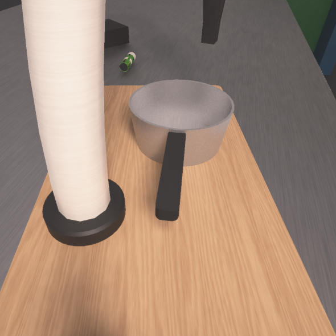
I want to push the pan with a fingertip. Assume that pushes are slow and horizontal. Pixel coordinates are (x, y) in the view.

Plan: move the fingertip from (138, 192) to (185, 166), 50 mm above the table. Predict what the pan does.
It slides, and turns counterclockwise by about 15° (seen from above).
